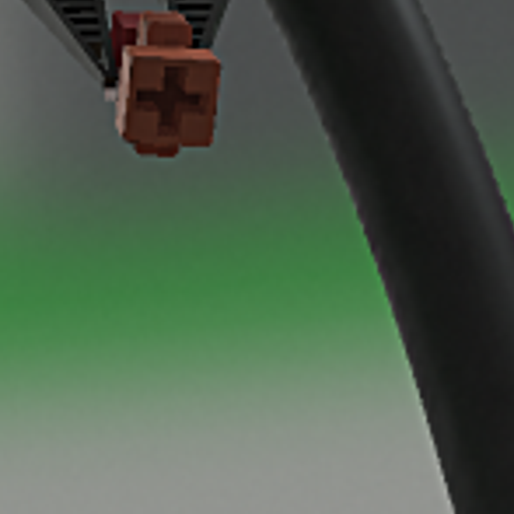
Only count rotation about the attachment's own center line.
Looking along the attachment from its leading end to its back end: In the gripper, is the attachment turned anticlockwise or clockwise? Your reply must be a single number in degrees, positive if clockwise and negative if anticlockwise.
5
